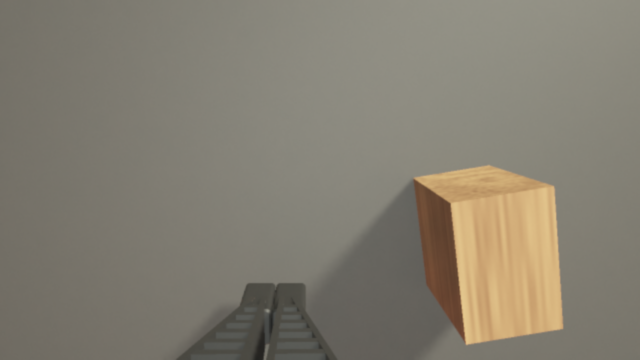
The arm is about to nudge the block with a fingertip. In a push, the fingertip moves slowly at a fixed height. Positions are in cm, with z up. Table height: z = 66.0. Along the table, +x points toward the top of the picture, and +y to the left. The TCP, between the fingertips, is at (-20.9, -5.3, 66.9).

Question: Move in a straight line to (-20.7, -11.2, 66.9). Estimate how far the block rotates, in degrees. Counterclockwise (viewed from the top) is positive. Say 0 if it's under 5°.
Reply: 43

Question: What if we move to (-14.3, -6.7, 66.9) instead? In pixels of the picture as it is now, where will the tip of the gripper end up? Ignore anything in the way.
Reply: (320, 84)

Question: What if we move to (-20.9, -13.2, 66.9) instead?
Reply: (522, 295)

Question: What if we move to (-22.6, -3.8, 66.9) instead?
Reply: (228, 350)
